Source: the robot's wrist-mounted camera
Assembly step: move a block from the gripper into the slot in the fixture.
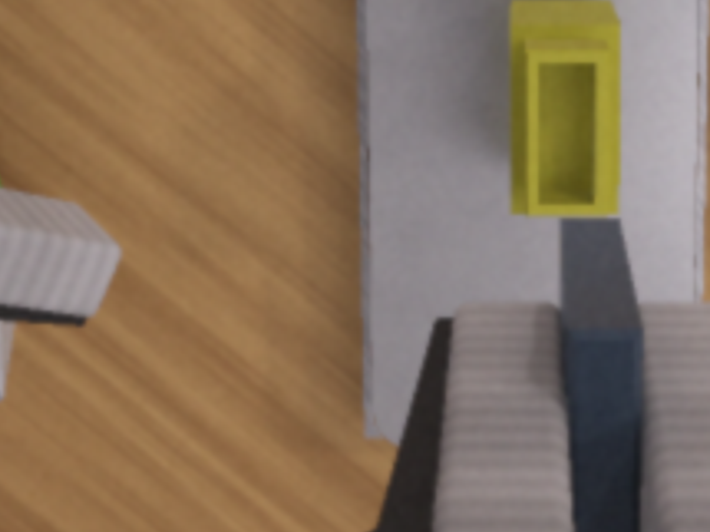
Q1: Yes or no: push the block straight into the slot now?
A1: Yes. It's lined up and straight, so guide it straight in.
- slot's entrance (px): [567, 134]
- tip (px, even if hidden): [588, 309]
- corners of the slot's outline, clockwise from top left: [538, 63], [596, 63], [595, 204], [538, 204]
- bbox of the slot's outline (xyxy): [538, 63, 596, 204]
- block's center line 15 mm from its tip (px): [596, 373]
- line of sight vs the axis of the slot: 12 degrees
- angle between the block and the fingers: 7 degrees
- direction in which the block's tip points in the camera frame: [0.01, -0.17, 0.99]
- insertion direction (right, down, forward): [0.01, -0.17, 0.99]
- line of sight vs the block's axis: 19 degrees

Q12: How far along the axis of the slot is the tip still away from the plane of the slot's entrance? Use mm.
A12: Hard to tell when looking along the axis: roughly 59 to 80 mm. A side view would help.
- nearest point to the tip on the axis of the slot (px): [588, 309]
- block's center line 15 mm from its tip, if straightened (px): [596, 374]
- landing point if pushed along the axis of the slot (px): [567, 134]
